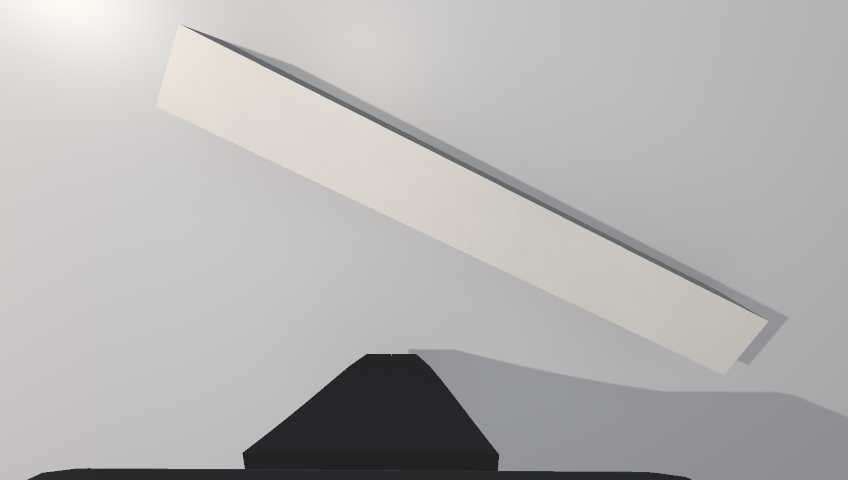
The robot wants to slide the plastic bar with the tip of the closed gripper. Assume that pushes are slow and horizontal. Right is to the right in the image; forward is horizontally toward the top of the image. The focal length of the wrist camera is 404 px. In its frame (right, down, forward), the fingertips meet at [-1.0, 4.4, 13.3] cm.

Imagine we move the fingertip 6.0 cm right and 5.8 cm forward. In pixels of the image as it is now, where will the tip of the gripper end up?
[597, 198]

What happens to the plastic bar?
It slides, and turns counterclockwise by about 25° (seen from above).
